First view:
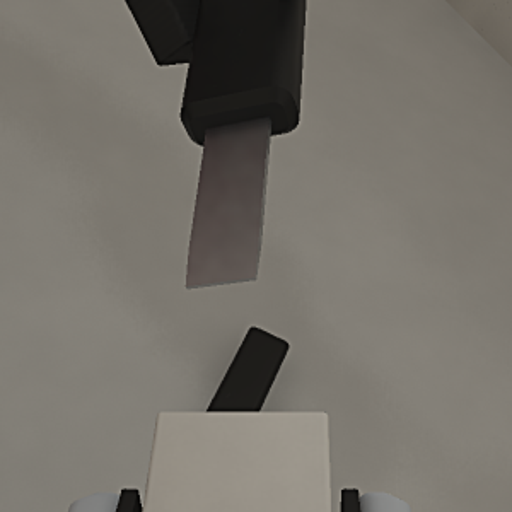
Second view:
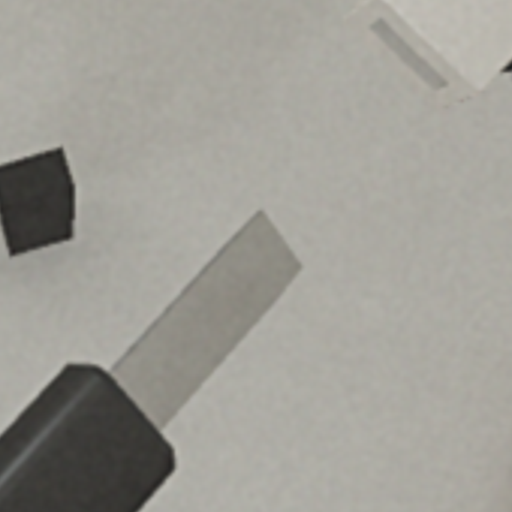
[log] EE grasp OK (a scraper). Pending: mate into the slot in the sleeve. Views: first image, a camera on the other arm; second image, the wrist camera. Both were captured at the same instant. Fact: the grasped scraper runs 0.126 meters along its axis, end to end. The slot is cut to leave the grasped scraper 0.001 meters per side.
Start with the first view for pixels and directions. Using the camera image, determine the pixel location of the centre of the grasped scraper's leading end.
(220, 283)
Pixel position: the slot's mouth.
(244, 433)
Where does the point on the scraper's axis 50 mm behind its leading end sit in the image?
(243, 86)
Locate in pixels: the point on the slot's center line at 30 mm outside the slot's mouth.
(253, 282)
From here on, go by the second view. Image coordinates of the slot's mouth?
(408, 55)
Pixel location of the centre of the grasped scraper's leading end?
(281, 238)
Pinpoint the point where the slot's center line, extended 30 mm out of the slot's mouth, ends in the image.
(282, 193)
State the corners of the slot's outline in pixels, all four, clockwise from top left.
(367, 27), (380, 17), (449, 84), (434, 91)
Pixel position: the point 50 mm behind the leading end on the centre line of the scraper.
(82, 459)
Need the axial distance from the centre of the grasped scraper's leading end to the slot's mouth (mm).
33.9 mm
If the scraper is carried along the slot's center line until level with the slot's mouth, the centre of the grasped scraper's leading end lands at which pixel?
(418, 88)
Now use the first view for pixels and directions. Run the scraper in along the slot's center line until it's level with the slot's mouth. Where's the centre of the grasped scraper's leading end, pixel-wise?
(204, 449)
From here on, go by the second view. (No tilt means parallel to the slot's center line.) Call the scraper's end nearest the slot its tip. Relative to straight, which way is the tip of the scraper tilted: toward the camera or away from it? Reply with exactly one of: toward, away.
away
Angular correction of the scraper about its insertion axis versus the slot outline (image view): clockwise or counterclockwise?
counterclockwise
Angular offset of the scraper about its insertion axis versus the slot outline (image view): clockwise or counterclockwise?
clockwise
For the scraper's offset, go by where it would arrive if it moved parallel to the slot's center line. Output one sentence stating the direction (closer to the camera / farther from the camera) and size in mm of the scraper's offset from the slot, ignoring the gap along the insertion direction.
The scraper is 5.3 mm farther from the camera.
